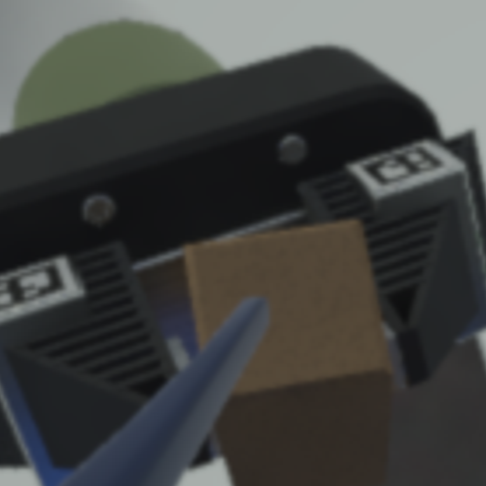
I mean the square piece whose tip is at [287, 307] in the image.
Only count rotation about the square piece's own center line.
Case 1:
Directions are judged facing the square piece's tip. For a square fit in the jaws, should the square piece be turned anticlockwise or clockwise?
anticlockwise
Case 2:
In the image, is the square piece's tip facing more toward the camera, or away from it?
toward
